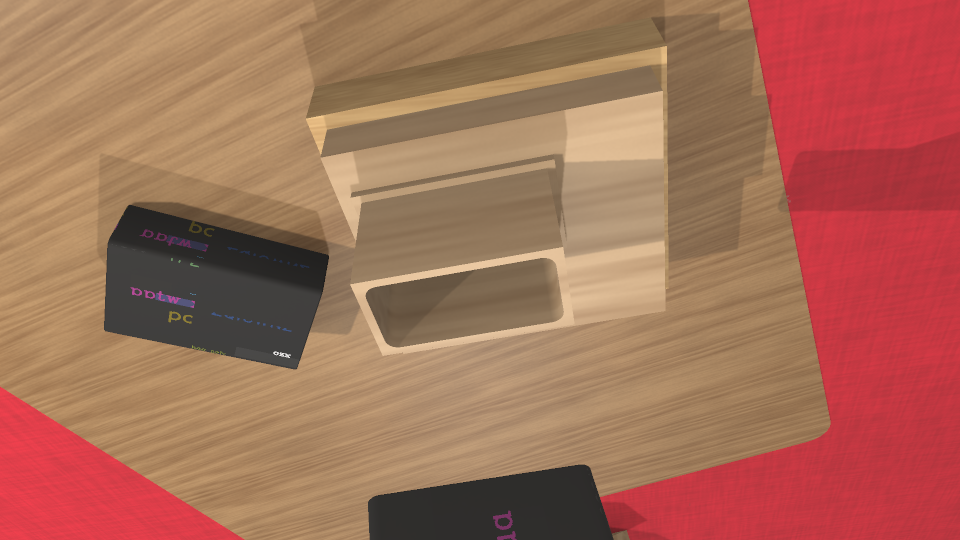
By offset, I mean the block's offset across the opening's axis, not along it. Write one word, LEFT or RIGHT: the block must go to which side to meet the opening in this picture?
LEFT

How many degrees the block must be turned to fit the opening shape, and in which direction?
11.1° counterclockwise

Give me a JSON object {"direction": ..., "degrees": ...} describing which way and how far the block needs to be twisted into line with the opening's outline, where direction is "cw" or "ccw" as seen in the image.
{"direction": "ccw", "degrees": 11.1}

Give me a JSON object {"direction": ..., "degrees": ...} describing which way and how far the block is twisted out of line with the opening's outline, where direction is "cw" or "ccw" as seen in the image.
{"direction": "cw", "degrees": 11.1}

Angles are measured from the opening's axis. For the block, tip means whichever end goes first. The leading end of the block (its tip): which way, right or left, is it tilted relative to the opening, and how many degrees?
Left, 7.1°

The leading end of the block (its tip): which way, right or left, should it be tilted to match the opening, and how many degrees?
Right, 7.1°

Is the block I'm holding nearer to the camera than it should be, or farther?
It's farther than it should be.

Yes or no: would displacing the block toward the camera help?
Yes

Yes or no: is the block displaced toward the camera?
No
